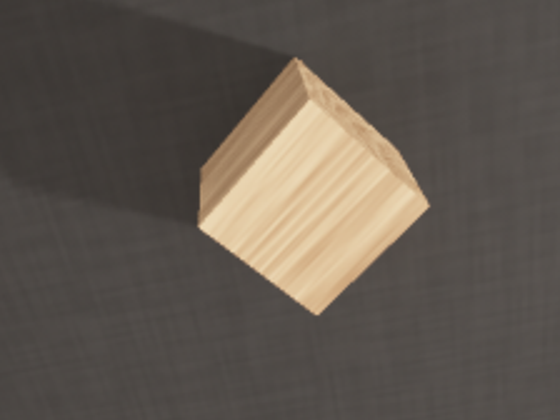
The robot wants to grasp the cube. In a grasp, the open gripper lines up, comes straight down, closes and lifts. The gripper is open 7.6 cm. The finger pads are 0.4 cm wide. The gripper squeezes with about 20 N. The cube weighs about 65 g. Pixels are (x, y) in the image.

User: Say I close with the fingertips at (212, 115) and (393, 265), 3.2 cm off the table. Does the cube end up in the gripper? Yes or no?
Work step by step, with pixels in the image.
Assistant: Way in: clear.
The fingers overlap it by 1.5 cm from their tips.
Width at the pads: 4.7 cm
Once gripped, the pads press on it head-on.
Weight: about 65 g
Center of mass: (305, 185), 0.1 cm horizontally from the middle of where it's gripped
The pads can hold that.
Answer: Yes
